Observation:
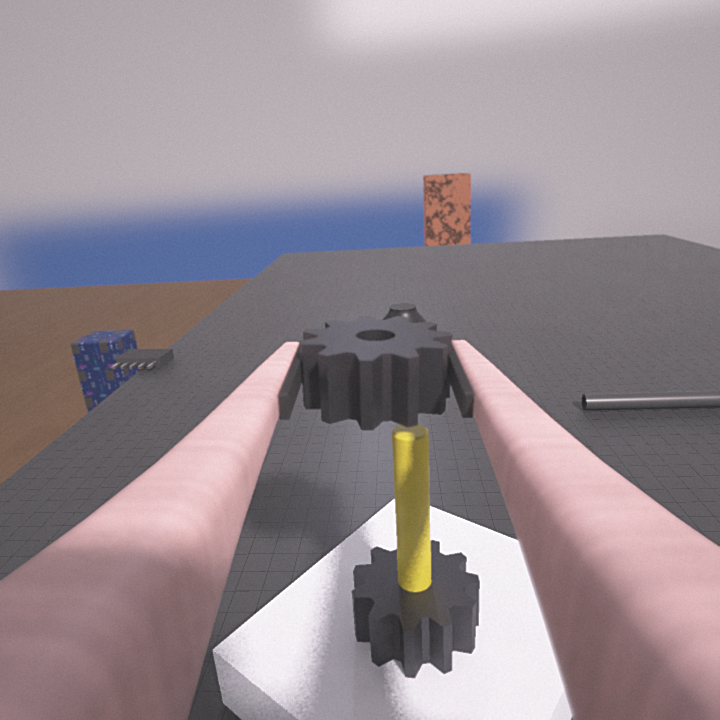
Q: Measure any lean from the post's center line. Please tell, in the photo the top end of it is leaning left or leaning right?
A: right
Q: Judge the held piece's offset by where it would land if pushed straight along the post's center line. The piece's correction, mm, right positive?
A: 8 mm
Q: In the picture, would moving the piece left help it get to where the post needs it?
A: No
